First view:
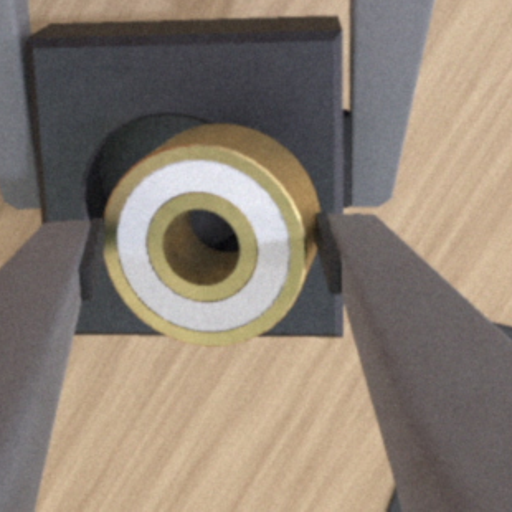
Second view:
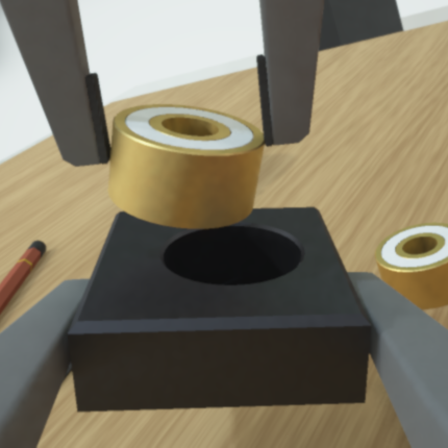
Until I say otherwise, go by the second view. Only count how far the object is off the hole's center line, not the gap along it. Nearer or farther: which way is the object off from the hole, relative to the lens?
Nearer

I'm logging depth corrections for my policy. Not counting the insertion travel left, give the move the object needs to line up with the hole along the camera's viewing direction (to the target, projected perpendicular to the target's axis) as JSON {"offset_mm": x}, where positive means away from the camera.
{"offset_mm": 2}

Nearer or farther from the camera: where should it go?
farther

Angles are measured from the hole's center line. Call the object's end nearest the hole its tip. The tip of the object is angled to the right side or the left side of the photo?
It is angled to the left side.

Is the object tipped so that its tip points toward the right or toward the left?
Its tip points toward the left.

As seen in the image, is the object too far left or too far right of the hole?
Too far left

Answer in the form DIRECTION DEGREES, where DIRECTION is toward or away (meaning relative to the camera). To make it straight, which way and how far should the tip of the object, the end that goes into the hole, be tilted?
toward 4
